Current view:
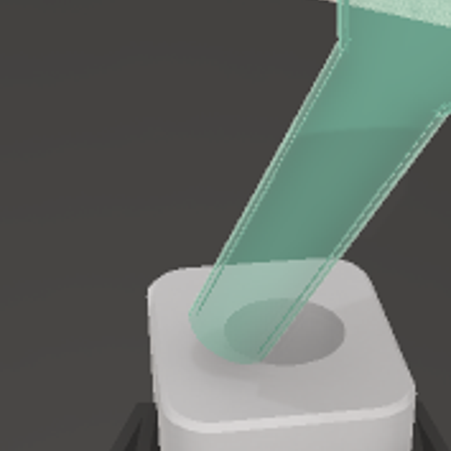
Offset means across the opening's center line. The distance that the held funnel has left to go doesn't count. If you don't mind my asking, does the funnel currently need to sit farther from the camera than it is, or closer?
farther
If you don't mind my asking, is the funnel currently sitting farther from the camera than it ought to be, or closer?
closer
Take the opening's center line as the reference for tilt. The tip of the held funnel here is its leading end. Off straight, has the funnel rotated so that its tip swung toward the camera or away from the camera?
Away from the camera
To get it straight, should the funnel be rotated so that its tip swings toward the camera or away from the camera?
Toward the camera
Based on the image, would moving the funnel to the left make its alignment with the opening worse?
Yes
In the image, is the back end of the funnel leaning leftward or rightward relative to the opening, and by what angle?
Rightward, 27°
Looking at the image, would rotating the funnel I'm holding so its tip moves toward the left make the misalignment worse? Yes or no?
Yes
